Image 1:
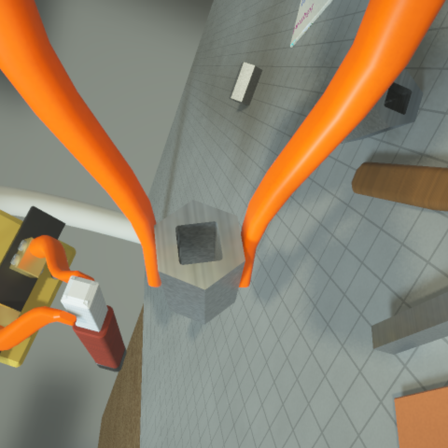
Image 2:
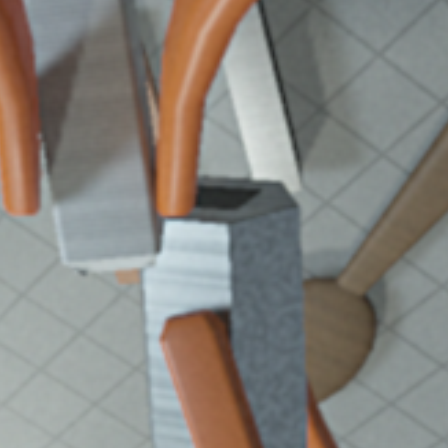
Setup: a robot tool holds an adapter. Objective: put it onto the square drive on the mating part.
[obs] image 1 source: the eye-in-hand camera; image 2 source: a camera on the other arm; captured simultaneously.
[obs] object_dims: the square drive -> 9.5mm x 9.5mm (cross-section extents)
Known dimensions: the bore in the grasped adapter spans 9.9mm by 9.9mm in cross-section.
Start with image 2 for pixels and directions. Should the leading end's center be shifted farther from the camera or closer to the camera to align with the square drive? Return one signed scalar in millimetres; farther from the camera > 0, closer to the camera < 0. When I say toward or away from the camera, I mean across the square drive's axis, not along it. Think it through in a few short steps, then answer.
Image 2: leading end at [214, 197], square drive at [118, 258]
Image 1: leading end at [199, 288], square drive at [78, 289]
Let g be the gap along the axis, d the offset away from image 2's camera, and s the offset to the right in image 2
s ≈ 11.3 mm
In image 2 it looks -5.8 mm out along the axis: 0.92 g - 0.39 d + 0.02 s = -5.8
In image 1 it looks 31.8 mm across the axis (right is positive): 0.65 d + 0.76 s = 31.8
Solving: g = 8.6 mm, d = 35.7 mm
Answer: -35.7

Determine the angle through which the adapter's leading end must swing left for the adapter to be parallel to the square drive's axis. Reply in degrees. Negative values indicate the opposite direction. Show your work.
Leading end at [214, 197]
10 mm back along its center line: [217, 271]
If it were straight, that would be at [223, 268]
The difference has a component of 6.0 px left
At about 7.81 px/mm, that's 6.0 / 7.81 = 0.8 mm
Its back end leans asin(0.8 / 10) = 5° that way, so its leading end points right
Answer: 5

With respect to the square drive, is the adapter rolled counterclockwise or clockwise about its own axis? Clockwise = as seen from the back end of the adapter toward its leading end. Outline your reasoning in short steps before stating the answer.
Across its leading end, its midline runs from [138, 191] to [294, 203]
Matched to the square drive, that would run from [130, 199] to [299, 194]
So it's rolled about 21° counterclockwise
Answer: counterclockwise

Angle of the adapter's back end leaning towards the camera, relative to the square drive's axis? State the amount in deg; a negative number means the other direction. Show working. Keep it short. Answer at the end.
Leading end at [214, 197]
10 mm back along its center line: [217, 271]
If it were straight, that would be at [223, 268]
The difference has a component of 2.4 px closer to the camera
At about 3.21 px/mm, that's 2.4 / 3.21 = 0.7 mm
Its back end leans asin(0.7 / 10) = 4° that way, so its leading end points farther from the camera
Answer: 4
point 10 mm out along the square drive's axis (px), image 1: [73, 278]
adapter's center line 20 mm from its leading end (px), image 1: [199, 264]
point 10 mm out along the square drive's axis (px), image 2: [132, 349]
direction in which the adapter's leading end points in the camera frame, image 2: [-0.07, -0.97, -0.22]
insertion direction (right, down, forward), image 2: [-0.15, -0.94, -0.29]
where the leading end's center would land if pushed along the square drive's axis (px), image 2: [206, 132]
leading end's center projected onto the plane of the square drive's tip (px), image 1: [197, 297]

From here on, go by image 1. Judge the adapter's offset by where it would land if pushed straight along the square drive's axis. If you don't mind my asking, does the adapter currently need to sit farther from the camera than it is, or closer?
farther

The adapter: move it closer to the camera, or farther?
Farther
